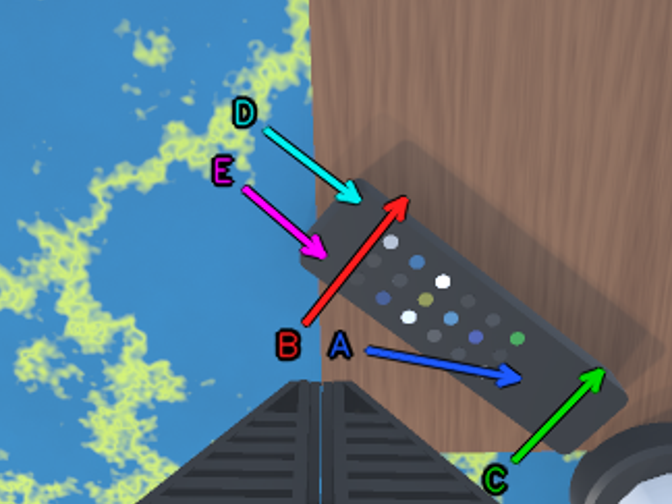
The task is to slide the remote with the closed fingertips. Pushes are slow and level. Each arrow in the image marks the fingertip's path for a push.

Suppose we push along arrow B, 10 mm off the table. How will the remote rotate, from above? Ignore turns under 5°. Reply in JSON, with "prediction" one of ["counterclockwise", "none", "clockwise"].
{"prediction": "clockwise"}
